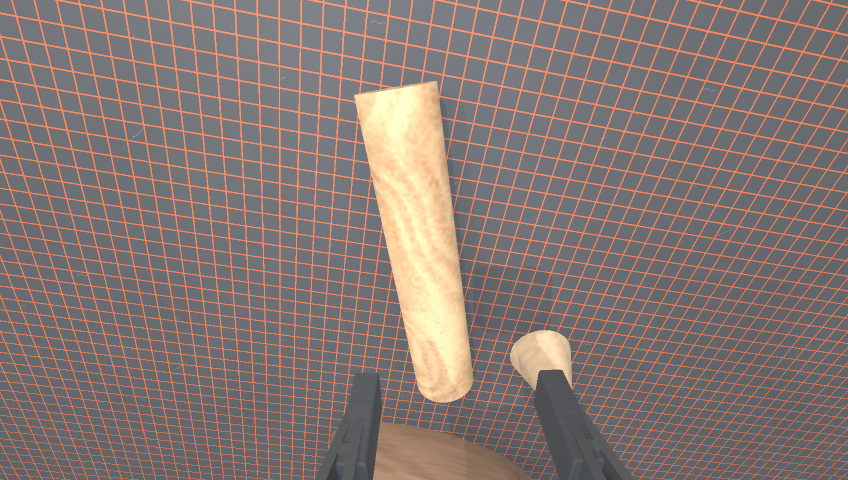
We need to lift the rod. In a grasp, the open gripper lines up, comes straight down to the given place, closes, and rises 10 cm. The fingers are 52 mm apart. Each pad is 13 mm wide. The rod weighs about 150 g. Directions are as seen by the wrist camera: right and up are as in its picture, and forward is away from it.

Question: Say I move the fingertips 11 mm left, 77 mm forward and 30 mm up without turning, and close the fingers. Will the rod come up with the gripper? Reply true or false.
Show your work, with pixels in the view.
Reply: Open fingertips: (378, 277) and (471, 275)
Their height above the table: 37 mm
Way in: clear.
The fingers overlap it by 3 mm from their tips.
They meet a corner or a slope.
That's too steep for friction to hold.
Answer: false

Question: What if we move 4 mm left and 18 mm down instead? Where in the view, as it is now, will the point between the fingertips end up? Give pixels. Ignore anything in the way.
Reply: (445, 440)

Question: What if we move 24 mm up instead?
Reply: (458, 316)
